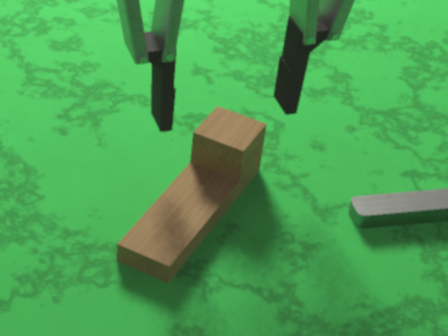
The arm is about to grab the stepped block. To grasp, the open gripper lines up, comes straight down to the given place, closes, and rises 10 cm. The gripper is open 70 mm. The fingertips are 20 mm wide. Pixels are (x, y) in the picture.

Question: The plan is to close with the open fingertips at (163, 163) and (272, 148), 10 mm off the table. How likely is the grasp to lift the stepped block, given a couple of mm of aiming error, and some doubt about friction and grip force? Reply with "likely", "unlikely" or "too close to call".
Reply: too close to call
